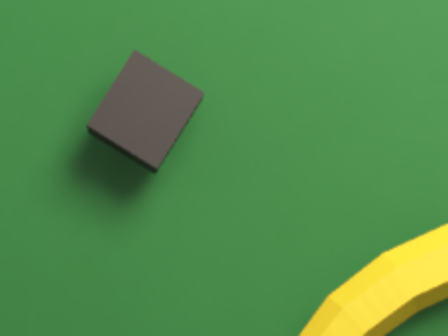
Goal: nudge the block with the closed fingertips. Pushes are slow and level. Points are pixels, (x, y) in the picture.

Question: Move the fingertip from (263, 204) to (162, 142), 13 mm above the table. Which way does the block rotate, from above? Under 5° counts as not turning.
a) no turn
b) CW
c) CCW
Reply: b
